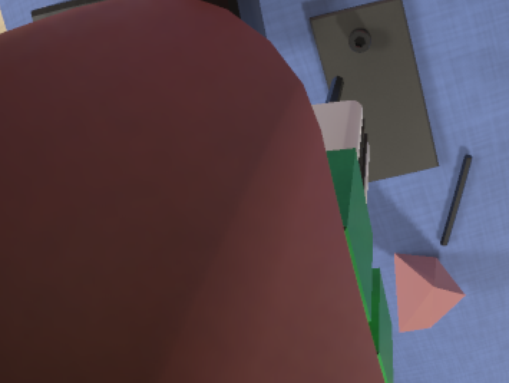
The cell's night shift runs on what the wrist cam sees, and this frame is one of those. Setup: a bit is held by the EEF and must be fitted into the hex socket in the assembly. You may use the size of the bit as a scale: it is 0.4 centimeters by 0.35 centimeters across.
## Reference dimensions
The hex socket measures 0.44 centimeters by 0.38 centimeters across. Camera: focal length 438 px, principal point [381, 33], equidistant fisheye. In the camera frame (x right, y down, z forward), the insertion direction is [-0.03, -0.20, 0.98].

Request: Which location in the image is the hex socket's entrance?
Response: [359, 41]

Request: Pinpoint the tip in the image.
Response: [338, 80]

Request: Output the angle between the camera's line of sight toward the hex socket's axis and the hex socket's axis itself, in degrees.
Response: 13°

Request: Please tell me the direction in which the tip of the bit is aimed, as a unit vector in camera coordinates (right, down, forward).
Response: [0.00, -0.24, 0.97]

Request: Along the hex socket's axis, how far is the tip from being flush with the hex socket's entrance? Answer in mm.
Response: Unclear from nearly end-on: probably 16 to 34 mm. A side view would help.

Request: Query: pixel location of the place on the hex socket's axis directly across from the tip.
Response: [358, 57]

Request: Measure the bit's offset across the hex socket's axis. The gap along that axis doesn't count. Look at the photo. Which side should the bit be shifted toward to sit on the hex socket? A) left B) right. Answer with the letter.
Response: B

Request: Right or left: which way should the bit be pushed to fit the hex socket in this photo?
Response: It should be pushed to the right.

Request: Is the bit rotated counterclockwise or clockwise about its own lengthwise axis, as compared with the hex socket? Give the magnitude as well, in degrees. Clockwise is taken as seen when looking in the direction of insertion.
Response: Unclear from this view: probably between 24° clockwise and 8° counterclockwise. A closer look or another angle would help.

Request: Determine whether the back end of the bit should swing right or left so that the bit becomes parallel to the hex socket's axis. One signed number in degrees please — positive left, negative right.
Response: -2

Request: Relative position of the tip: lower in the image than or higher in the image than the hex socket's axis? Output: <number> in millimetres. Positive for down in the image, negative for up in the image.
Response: 8

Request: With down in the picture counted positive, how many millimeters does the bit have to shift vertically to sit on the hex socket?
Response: -8 mm
